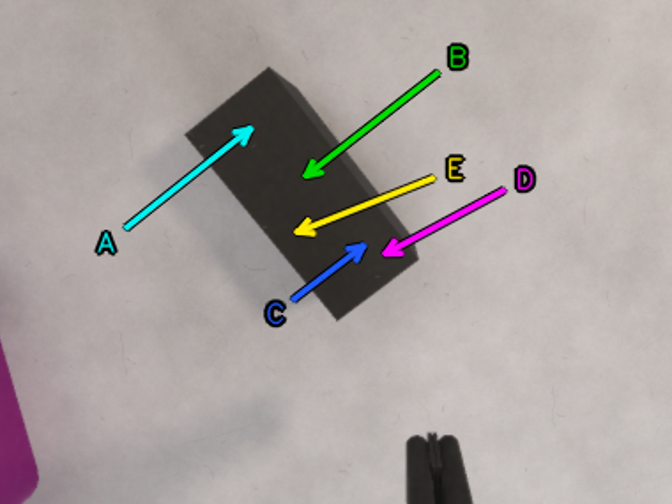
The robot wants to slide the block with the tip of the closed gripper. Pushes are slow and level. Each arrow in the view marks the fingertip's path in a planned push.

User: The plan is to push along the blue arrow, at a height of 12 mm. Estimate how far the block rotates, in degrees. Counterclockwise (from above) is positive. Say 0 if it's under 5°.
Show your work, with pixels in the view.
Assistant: The push goes from [293, 299] to [363, 246].
In the view, it goes mostly right.
The center of mass is at [315, 193]. Projected to the push's height, it's at [319, 191].
The push's line passes below the center of mass.
Pushing right, below the center of mass, turns it counterclockwise.
Answer: 35
